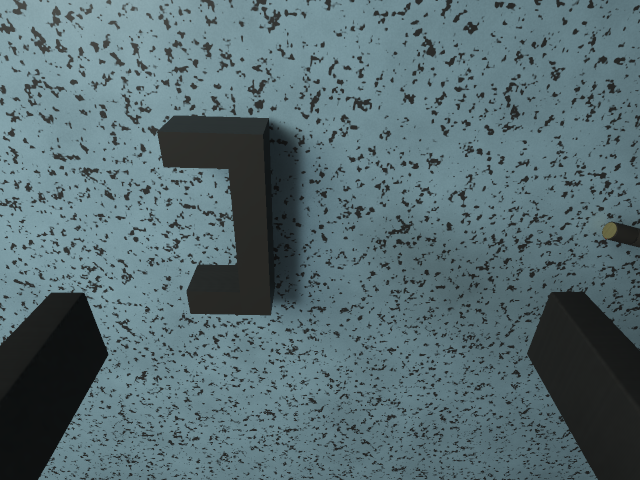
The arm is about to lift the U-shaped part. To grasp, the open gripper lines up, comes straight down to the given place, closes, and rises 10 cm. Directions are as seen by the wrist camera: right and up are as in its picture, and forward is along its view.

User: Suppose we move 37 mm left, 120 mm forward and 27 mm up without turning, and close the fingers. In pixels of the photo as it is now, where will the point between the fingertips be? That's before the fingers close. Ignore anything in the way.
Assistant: [249, 228]

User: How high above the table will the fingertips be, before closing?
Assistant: 16 mm

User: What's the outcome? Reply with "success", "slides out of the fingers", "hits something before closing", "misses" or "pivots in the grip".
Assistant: success

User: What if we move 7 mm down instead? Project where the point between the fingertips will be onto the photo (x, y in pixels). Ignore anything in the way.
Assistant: [318, 356]

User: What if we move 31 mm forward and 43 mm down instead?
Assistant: [318, 440]
